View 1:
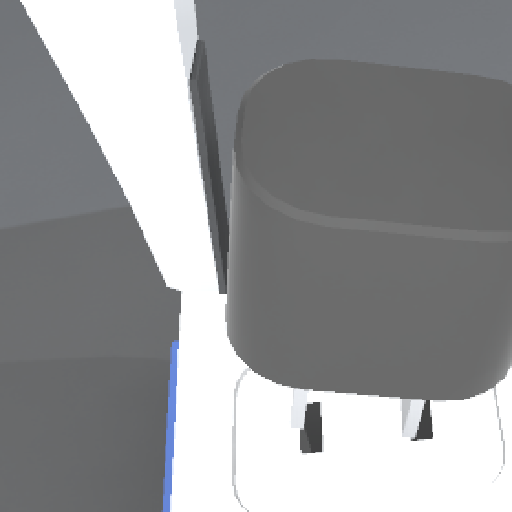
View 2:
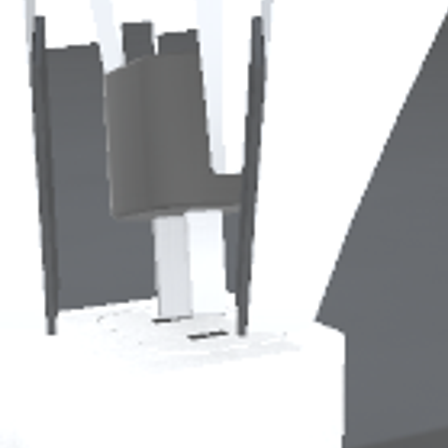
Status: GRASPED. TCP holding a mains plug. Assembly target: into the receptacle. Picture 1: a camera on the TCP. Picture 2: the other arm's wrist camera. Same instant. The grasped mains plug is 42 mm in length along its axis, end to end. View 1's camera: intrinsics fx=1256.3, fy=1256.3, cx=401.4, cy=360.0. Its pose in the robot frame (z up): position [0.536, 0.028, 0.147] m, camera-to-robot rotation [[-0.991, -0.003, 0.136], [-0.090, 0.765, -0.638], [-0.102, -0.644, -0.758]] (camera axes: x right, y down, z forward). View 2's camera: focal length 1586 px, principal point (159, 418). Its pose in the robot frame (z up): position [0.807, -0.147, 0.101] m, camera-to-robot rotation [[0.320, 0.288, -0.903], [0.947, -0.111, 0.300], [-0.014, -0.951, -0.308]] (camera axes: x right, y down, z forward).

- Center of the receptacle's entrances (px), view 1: (365, 421)
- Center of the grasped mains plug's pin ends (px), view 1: (352, 411)
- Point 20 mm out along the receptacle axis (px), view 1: (341, 303)
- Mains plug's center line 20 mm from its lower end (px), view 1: (375, 301)
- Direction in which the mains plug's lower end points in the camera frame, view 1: [-0.14, 0.59, 0.79]
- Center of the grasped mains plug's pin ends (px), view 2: (192, 317)
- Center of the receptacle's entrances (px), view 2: (189, 327)
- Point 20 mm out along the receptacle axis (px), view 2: (188, 211)
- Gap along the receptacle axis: 2.0 mm
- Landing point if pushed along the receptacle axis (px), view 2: (192, 328)
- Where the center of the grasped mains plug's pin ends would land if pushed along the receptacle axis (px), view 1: (355, 422)

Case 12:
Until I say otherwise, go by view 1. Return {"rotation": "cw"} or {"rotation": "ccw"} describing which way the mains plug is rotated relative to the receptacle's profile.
{"rotation": "cw"}

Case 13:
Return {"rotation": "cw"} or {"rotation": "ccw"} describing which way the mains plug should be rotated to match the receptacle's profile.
{"rotation": "ccw"}

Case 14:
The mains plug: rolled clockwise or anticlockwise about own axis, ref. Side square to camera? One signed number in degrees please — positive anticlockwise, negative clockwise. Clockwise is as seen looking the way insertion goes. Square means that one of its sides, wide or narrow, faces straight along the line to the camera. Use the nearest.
8

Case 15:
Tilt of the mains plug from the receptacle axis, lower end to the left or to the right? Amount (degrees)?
13° left

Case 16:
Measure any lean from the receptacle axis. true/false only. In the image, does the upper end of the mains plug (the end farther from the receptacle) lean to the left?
false

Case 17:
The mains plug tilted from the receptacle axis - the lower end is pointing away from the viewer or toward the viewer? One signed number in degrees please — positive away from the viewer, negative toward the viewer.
6

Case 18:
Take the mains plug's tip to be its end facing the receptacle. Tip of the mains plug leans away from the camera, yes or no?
Yes
